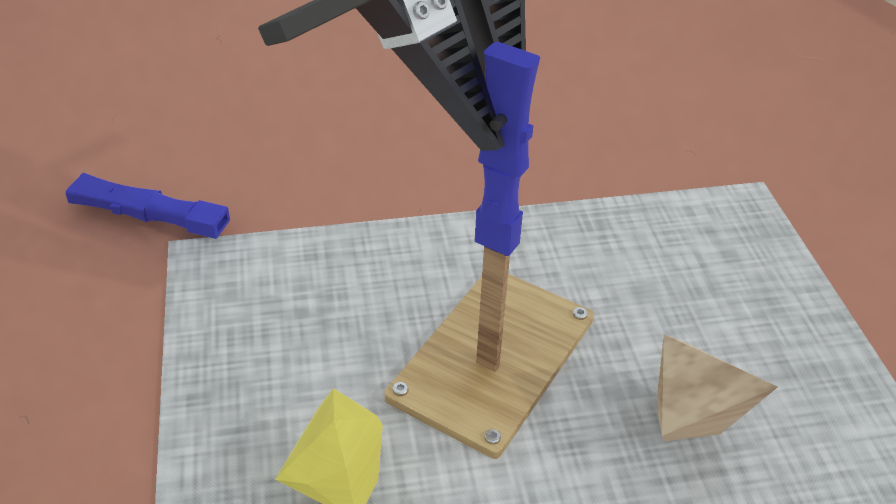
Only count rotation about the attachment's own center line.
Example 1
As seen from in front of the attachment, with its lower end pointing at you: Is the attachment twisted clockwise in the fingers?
yes
